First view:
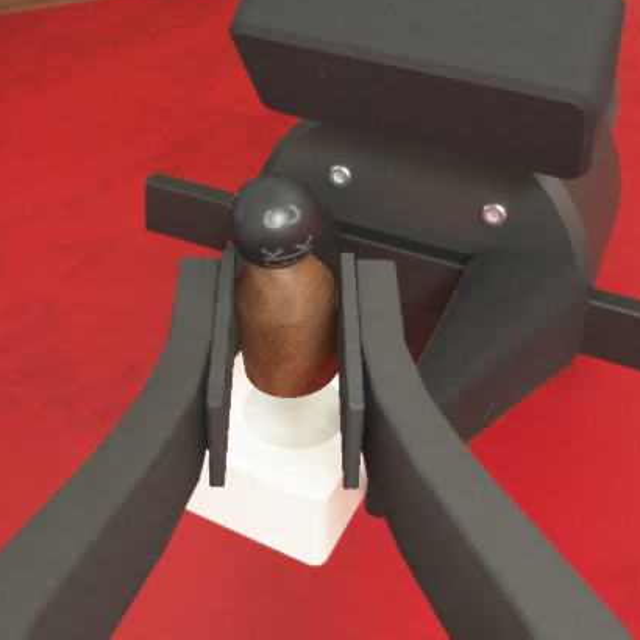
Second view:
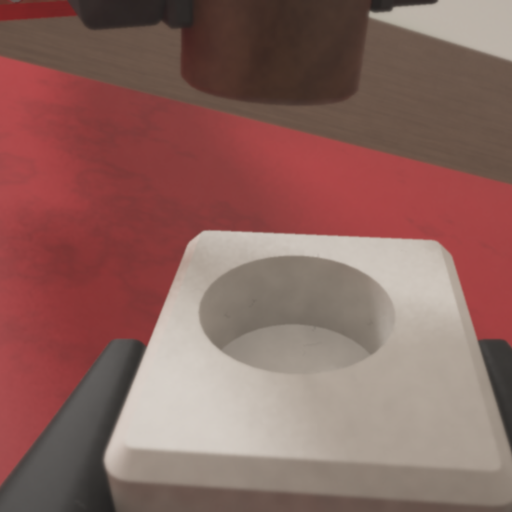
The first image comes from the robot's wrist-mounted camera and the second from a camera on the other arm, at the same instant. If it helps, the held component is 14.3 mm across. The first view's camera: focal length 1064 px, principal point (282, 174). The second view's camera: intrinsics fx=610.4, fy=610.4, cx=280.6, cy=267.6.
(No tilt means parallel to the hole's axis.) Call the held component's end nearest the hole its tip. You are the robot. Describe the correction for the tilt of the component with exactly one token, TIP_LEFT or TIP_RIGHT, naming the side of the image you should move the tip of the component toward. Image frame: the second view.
TIP_RIGHT
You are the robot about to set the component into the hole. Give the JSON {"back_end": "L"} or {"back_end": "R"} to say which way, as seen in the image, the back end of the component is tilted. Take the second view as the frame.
{"back_end": "R"}
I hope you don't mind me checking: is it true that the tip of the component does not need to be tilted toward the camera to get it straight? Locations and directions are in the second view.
Yes
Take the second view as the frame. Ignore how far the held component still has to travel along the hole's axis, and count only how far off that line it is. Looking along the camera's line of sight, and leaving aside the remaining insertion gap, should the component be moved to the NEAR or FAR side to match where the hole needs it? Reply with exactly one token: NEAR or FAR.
NEAR
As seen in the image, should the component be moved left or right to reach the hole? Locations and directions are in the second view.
Right
